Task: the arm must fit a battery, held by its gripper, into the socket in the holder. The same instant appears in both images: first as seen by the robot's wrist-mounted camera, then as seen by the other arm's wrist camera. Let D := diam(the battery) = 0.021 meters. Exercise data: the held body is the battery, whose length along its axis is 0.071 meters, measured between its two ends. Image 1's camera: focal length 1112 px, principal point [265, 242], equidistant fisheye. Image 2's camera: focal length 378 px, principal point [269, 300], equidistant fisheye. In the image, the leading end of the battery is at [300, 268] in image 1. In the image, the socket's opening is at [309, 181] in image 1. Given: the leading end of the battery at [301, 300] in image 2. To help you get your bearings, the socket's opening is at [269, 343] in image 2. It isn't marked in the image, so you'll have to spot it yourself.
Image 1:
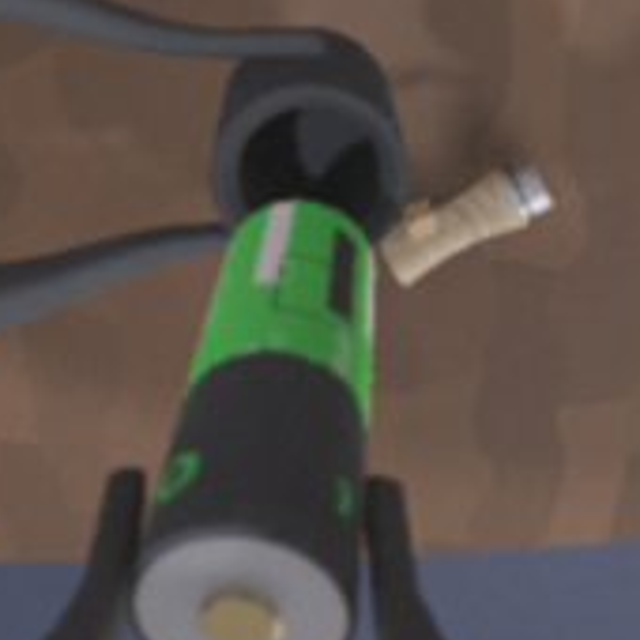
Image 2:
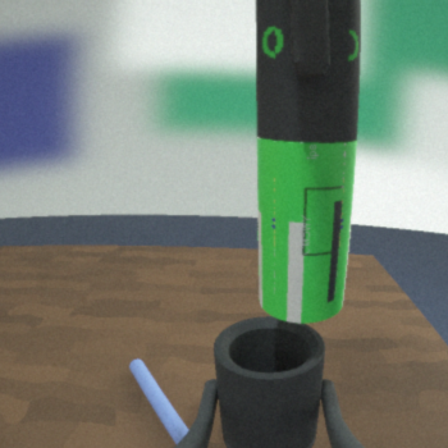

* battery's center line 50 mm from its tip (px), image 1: [263, 483]
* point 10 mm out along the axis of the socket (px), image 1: [310, 207]
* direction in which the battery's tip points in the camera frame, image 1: [0.10, -0.42, 0.90]
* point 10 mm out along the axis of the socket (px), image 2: [269, 310]
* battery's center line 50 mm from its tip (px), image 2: [307, 90]
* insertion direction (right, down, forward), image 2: [0.00, 0.89, 0.45]
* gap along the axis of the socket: 13.6 mm
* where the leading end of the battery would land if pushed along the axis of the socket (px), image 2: [299, 345]
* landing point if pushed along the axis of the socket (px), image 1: [300, 229]
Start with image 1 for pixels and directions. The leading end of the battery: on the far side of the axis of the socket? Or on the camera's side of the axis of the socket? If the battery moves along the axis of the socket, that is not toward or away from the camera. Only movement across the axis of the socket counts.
far side
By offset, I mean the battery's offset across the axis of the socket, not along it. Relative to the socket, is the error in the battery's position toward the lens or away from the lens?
Away from the lens
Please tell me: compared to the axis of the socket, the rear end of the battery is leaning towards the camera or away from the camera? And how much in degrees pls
0°
